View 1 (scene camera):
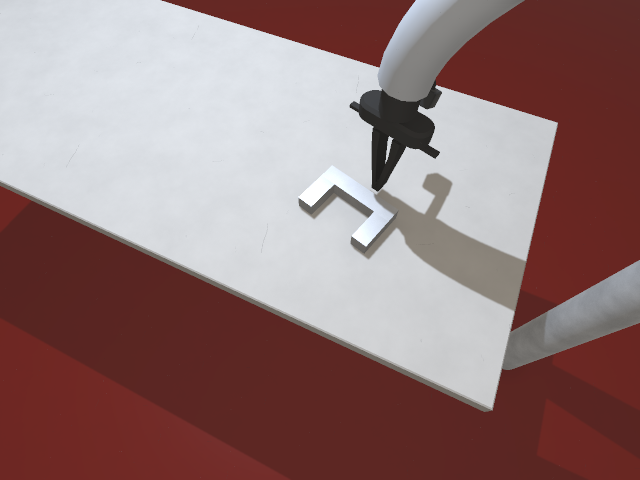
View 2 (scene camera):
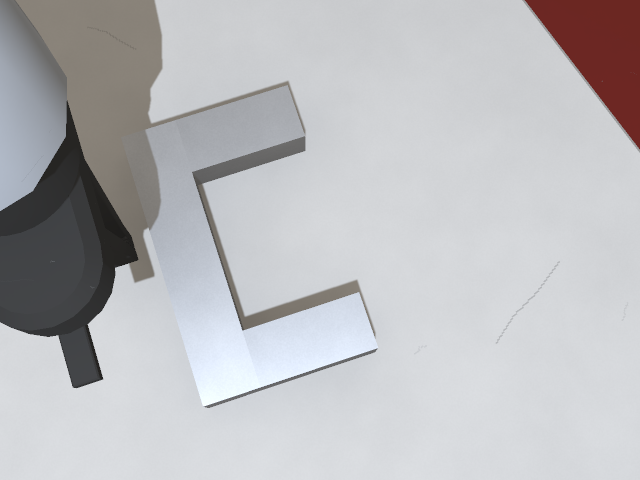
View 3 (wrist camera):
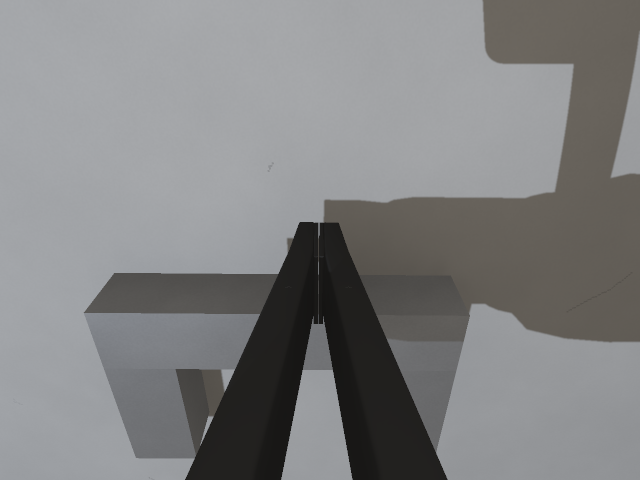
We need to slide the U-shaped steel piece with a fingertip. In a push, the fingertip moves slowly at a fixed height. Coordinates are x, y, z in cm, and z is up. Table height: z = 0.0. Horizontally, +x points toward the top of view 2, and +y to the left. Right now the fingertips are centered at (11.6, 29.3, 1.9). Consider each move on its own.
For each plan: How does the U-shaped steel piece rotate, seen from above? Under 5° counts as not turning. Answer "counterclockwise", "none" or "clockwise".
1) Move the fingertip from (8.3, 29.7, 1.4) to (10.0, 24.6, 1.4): counterclockwise
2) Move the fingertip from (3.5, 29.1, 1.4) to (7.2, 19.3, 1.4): counterclockwise
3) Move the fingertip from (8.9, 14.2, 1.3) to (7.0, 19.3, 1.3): clockwise
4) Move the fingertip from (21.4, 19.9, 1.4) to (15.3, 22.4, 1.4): counterclockwise
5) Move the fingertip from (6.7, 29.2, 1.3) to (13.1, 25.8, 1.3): clockwise
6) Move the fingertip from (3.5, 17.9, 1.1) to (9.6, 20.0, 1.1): counterclockwise
